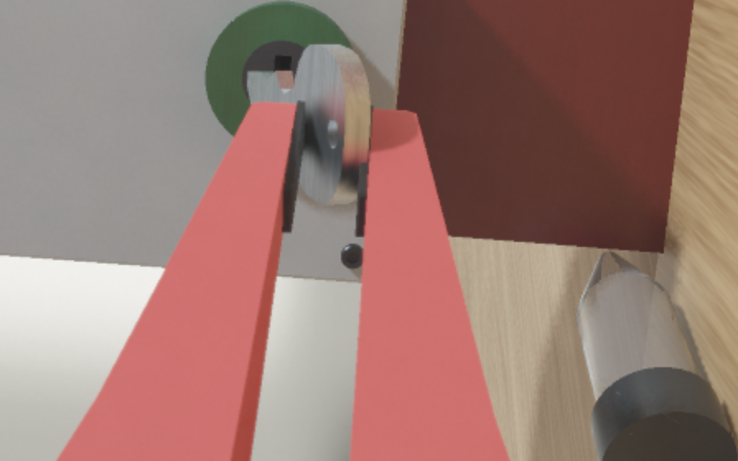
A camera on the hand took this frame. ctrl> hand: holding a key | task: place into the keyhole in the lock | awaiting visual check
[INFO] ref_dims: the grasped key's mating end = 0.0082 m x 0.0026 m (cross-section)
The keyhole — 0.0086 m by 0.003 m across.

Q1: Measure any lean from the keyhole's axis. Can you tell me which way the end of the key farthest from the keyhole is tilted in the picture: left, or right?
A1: Right

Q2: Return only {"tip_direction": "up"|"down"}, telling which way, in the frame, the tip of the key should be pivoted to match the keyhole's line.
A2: {"tip_direction": "down"}

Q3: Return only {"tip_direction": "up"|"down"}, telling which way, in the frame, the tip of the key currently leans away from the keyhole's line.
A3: {"tip_direction": "up"}

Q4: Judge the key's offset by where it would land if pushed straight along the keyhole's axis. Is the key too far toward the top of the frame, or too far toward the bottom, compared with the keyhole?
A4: Too far toward the top

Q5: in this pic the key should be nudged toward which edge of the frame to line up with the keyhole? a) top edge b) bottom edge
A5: b

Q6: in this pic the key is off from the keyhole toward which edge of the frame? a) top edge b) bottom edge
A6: a

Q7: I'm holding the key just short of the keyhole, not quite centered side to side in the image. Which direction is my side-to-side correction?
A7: Rightward.
